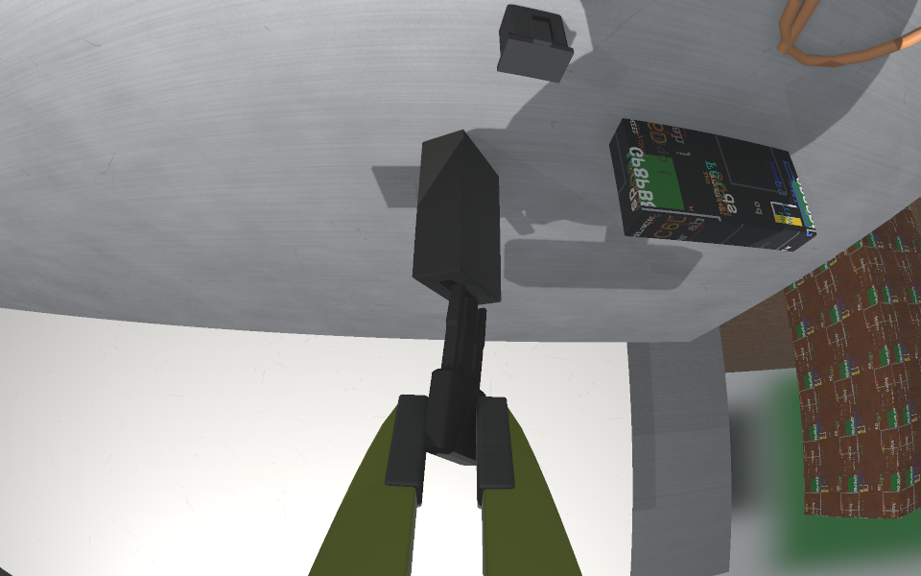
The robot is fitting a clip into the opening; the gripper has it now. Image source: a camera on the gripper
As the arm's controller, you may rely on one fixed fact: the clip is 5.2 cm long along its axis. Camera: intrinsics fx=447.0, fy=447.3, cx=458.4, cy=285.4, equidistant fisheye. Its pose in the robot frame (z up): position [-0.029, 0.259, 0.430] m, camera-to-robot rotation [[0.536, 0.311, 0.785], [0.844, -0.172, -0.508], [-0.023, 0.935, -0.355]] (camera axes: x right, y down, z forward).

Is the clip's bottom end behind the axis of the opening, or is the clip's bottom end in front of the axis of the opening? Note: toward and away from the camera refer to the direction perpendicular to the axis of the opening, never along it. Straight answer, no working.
in front
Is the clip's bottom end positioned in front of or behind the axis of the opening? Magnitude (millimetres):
in front, 4.5 mm
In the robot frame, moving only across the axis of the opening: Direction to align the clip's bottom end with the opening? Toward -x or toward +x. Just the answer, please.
+x
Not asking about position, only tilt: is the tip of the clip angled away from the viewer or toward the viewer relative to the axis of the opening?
away
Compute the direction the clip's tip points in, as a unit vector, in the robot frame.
[0.19, -0.02, -0.98]
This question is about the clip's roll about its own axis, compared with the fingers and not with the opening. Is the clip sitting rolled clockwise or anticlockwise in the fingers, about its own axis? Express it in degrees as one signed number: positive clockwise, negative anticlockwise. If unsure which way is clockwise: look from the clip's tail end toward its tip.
-28
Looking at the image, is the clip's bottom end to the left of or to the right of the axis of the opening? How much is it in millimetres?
right, 3.5 mm
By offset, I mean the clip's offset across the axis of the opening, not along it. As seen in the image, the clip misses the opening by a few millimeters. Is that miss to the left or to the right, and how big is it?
To the right, 3.5 mm
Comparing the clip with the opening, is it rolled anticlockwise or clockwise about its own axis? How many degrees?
anticlockwise, 1 degree
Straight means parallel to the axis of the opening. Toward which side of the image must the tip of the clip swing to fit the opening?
Left
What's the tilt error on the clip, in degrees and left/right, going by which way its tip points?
5° right
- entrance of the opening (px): (459, 291)
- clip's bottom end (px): (469, 298)
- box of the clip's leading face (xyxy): [451, 283, 487, 311]
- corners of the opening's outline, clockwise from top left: (437, 281), (451, 279), (479, 299), (466, 301)
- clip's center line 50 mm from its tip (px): (453, 451)
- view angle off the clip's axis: 61 degrees
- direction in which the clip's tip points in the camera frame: [0.10, -0.85, 0.51]
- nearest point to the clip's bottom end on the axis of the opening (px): (459, 302)
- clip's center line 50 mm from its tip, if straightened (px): (467, 454)
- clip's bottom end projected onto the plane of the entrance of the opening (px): (470, 286)
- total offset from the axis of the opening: 5.7 mm
